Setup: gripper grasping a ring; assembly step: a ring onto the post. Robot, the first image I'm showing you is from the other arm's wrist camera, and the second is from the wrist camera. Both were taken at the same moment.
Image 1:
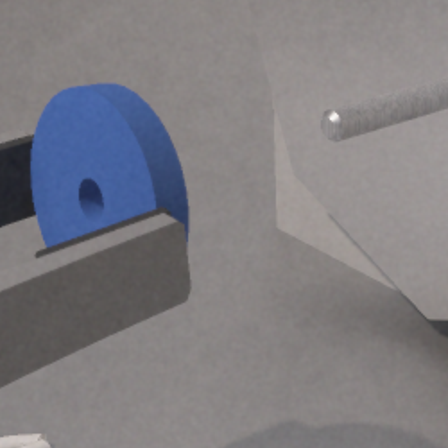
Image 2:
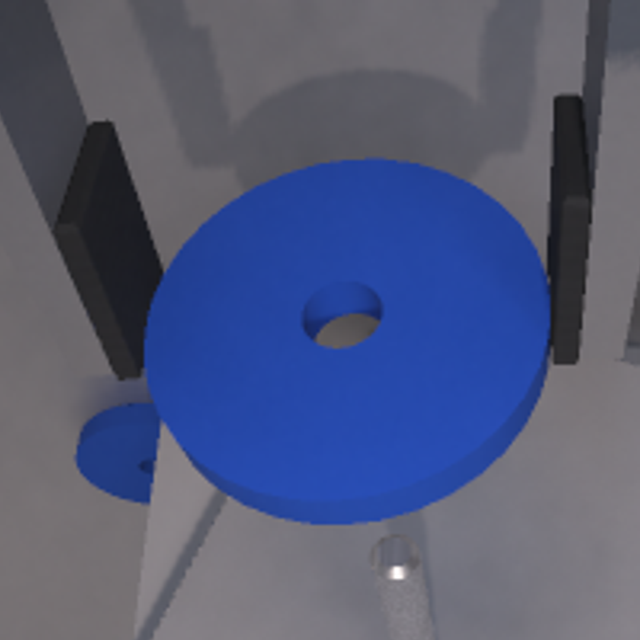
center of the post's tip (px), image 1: [327, 127]
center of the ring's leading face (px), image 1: [123, 193]
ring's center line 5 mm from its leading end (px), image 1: [93, 199]
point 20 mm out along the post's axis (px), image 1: [232, 154]
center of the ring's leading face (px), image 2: [351, 346]
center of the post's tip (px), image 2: [394, 552]
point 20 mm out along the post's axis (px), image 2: [375, 468]
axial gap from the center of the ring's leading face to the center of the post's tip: 40.0 mm
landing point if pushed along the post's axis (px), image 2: [393, 543]
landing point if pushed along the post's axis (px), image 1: [327, 133]
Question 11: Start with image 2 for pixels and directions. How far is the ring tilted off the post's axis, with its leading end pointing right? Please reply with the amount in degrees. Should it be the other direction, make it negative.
+3
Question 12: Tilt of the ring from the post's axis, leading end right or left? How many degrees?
3° right
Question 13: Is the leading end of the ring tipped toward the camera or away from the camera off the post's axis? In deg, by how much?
5° away
